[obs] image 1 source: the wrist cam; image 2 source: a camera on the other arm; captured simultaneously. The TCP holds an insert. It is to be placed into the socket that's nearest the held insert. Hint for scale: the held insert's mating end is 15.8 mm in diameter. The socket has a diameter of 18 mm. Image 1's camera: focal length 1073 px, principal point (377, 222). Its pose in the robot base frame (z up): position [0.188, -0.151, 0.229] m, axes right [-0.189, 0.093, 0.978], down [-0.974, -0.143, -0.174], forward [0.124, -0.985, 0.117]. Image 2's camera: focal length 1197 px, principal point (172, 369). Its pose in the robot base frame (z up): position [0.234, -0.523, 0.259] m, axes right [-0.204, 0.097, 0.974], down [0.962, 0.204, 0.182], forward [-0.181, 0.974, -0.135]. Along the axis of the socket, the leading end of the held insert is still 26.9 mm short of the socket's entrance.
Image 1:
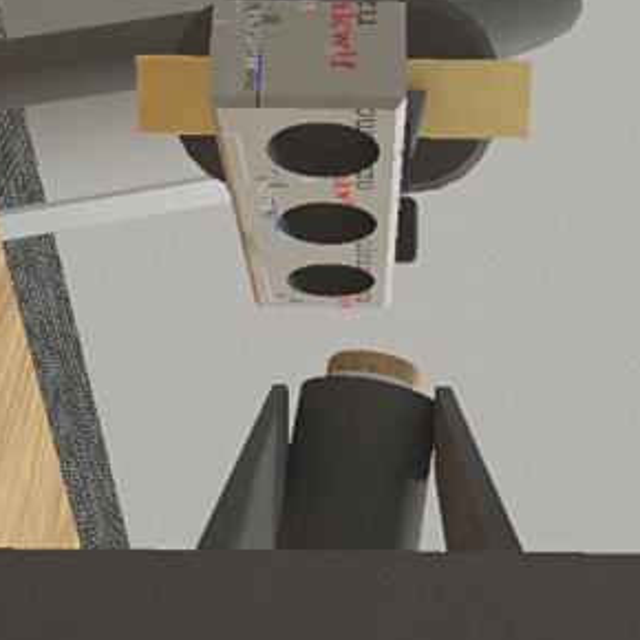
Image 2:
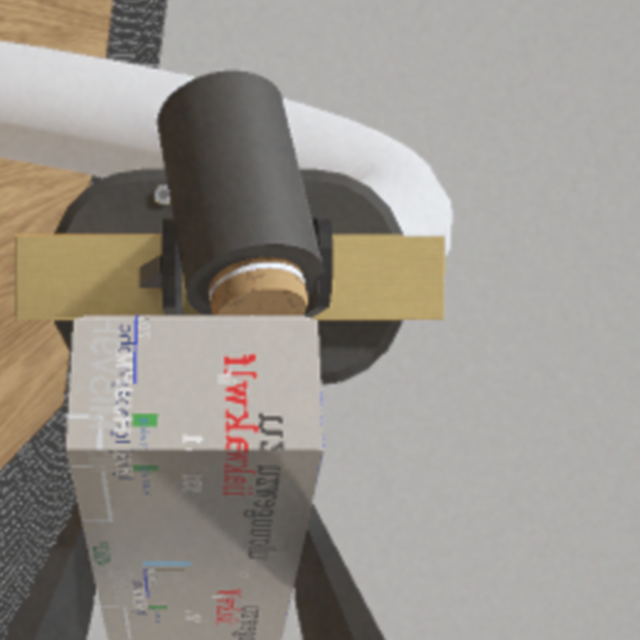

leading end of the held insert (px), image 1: (374, 365)
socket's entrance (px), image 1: (327, 224)
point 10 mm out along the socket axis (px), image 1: (326, 275)
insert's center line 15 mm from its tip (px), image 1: (360, 453)
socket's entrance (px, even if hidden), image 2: (208, 459)
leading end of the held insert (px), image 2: (261, 313)
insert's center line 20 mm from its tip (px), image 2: (240, 215)
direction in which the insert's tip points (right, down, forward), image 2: [0.14, 0.87, -0.47]
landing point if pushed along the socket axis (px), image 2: (265, 463)
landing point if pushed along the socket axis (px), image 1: (375, 221)

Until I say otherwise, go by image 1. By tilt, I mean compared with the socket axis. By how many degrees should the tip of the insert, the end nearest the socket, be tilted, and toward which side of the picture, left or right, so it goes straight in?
9° to the left

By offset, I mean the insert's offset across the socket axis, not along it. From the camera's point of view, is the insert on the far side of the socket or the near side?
The near side

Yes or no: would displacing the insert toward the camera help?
No

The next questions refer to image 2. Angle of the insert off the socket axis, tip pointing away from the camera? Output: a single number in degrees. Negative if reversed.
1

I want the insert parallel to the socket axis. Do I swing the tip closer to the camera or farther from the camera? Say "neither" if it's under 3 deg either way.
neither
